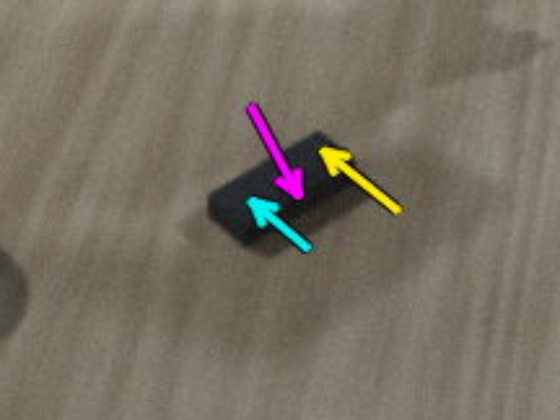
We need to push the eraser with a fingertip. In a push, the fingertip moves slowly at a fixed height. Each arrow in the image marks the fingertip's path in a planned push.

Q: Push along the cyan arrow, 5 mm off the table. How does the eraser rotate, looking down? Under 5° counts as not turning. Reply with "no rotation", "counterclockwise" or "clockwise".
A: clockwise
